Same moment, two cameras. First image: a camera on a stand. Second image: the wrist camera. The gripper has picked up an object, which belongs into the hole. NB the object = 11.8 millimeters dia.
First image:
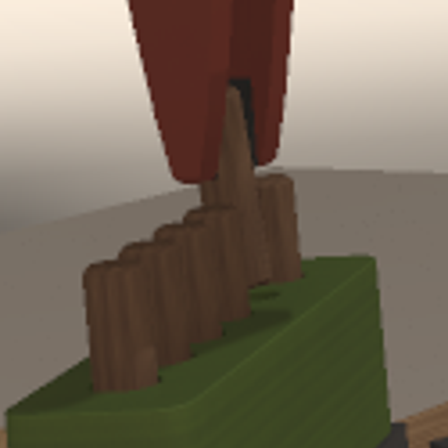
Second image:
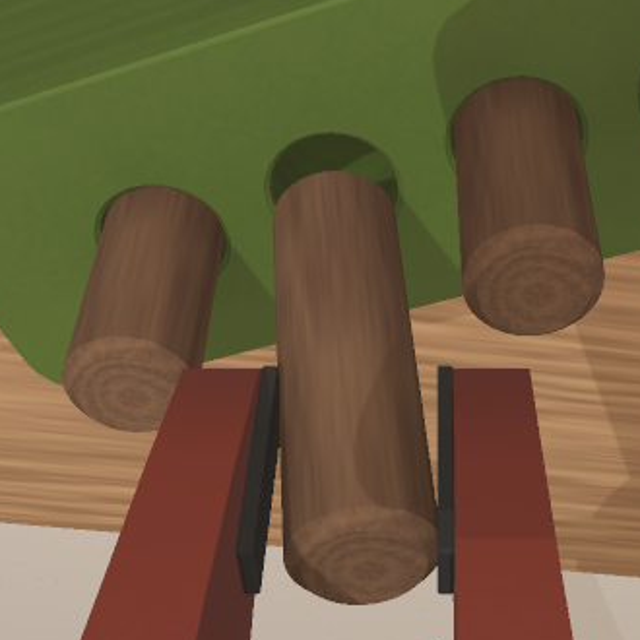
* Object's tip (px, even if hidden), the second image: (333, 214)
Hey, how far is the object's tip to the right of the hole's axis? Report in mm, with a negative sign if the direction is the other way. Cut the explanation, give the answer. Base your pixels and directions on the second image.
0.1
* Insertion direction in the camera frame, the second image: [-0.02, -0.72, 0.69]
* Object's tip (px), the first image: (245, 285)
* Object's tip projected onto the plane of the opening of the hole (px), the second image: (334, 199)
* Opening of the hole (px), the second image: (334, 192)
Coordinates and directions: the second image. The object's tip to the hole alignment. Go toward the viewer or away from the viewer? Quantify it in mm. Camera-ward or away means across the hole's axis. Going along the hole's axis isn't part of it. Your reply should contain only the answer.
0.8 mm toward
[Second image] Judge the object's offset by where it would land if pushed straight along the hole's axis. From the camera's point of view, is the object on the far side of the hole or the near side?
The far side
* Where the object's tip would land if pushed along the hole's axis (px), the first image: (246, 296)
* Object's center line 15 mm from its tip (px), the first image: (232, 216)
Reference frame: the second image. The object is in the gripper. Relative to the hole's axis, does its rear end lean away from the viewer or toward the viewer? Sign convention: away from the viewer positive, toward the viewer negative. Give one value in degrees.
1
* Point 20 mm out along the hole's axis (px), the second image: (324, 329)
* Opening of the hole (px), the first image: (249, 296)
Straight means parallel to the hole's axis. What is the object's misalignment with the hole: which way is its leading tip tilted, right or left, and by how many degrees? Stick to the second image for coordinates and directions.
Left, 6 degrees
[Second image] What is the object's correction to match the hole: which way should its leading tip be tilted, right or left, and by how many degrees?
Right, 6 degrees
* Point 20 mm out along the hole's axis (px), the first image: (240, 202)
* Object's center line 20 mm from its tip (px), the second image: (346, 359)
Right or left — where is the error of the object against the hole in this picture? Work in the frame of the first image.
Left
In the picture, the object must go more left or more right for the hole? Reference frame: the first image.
More right
